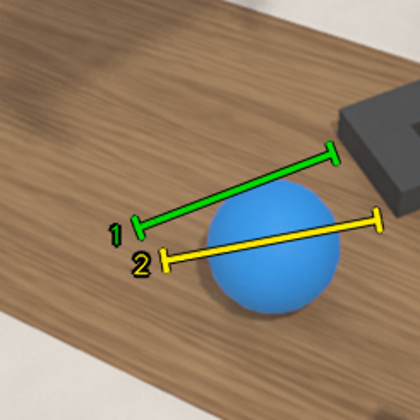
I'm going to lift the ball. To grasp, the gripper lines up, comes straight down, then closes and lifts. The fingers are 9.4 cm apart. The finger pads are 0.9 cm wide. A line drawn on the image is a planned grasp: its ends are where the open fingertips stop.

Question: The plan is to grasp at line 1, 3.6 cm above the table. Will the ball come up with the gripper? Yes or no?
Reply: No
